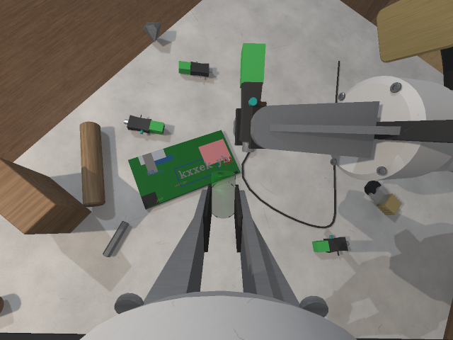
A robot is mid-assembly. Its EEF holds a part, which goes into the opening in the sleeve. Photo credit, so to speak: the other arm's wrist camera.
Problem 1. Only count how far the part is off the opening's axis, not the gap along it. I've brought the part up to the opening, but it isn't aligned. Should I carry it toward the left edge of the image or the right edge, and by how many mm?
The left edge, 13 mm
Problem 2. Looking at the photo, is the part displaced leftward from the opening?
No
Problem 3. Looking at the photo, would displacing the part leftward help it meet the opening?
Yes
